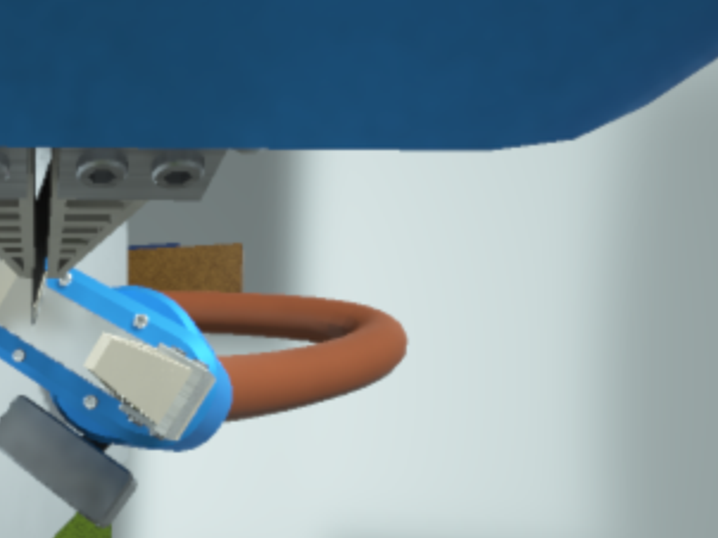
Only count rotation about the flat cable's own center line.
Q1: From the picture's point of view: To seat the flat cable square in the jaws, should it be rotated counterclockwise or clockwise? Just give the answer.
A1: counterclockwise
